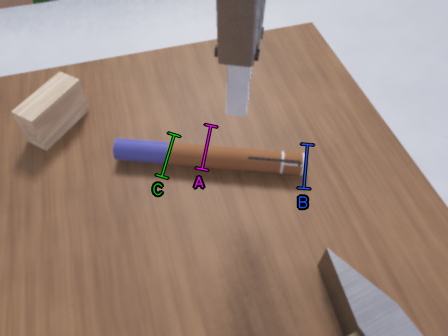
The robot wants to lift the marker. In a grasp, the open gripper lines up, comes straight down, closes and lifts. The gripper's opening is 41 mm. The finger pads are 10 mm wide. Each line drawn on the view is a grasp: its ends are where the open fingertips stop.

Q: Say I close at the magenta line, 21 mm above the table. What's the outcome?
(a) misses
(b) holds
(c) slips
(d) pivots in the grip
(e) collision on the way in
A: a
